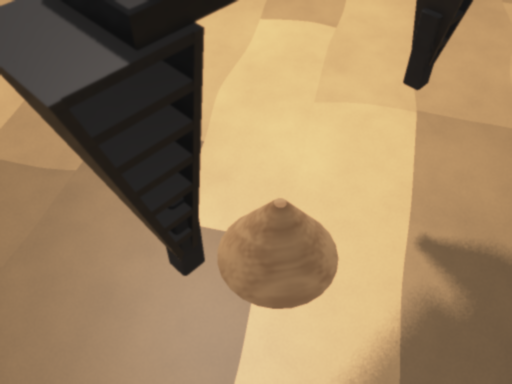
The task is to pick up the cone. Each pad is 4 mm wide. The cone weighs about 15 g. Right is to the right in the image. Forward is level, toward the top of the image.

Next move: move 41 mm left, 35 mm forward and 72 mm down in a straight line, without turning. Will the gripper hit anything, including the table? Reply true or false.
true
